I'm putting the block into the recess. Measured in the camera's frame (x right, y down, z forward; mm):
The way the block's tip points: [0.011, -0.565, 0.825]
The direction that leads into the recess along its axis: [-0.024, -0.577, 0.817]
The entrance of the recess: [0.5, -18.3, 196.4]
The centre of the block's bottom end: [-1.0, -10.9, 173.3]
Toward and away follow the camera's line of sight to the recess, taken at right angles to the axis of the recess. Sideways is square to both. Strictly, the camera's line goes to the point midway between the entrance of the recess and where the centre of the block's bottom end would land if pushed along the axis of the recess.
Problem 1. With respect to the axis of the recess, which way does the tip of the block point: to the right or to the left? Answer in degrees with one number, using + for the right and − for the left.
2

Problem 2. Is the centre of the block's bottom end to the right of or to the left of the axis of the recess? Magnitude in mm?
Left, 1.7 mm

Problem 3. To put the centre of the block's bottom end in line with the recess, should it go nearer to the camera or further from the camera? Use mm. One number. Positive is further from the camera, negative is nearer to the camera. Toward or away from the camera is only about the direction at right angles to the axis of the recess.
7.4

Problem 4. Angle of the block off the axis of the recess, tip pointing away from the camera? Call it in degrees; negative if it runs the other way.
1
